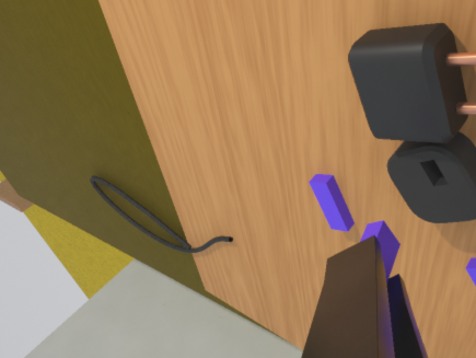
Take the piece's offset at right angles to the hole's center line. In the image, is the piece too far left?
Yes

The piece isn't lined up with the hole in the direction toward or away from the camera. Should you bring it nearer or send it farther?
Nearer

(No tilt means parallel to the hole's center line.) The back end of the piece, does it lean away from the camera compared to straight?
No

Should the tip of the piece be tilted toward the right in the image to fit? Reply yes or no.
yes
